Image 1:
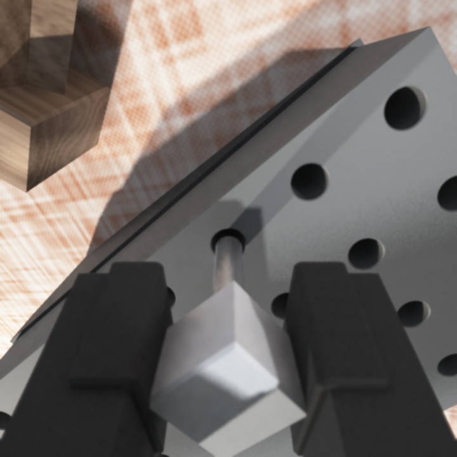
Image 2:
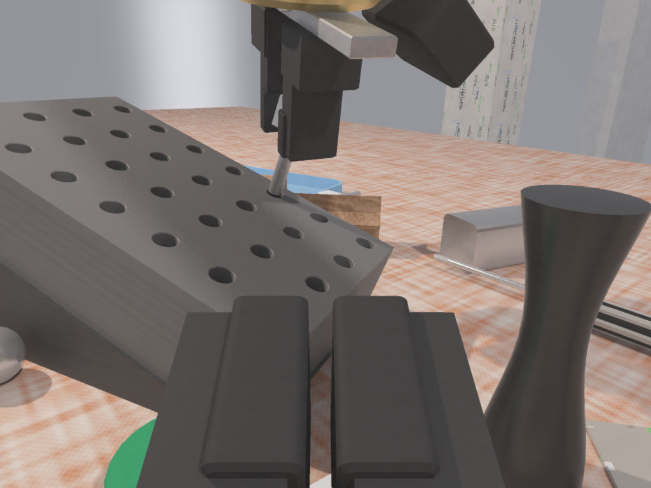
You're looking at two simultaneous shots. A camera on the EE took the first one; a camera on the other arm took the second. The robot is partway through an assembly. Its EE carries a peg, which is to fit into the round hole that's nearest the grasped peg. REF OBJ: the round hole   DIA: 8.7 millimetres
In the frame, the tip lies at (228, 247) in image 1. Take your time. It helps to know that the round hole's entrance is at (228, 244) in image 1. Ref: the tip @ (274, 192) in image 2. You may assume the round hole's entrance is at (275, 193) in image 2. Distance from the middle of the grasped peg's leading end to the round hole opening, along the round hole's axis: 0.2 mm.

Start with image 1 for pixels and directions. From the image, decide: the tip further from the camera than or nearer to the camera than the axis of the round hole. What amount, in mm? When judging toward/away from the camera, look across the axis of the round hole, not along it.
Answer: Further, 0.6 mm
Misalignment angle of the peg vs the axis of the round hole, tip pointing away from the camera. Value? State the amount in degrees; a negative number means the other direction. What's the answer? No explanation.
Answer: 0
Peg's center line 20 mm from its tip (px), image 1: (228, 294)
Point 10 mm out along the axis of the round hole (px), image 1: (228, 264)
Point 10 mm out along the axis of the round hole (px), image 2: (281, 174)
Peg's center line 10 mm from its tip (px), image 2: (280, 173)
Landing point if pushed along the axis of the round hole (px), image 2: (274, 193)
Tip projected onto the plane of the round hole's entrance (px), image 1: (228, 246)
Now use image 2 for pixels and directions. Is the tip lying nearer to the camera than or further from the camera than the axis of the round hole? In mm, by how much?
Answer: Nearer, 0.2 mm
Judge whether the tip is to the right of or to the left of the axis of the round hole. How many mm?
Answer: Left, 0.5 mm
